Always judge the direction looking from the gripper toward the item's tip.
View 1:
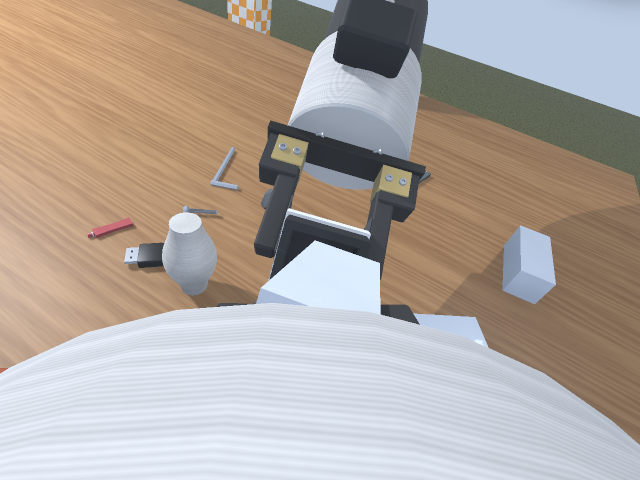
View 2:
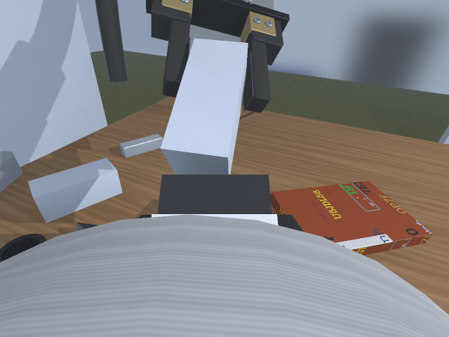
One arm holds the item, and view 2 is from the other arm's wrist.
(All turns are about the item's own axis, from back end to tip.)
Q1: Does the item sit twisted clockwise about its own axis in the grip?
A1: yes
